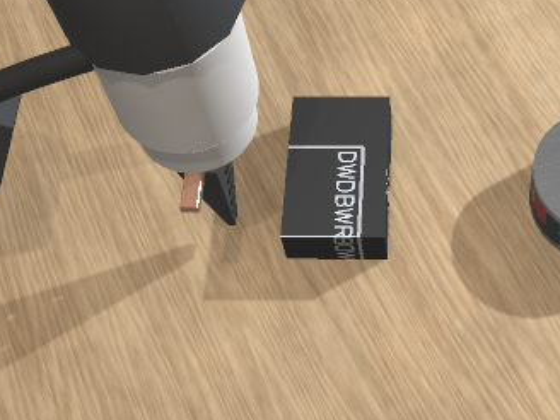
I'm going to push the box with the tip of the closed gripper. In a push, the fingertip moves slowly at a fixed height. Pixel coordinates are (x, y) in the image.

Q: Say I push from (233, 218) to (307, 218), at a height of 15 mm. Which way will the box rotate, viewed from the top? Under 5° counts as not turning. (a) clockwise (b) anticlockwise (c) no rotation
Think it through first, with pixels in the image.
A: In the image, it goes mostly right.
The center of mass is at (339, 176).
The push's line passes below the center of mass.
Pushing right, below the center of mass, turns it counterclockwise.
Answer: b
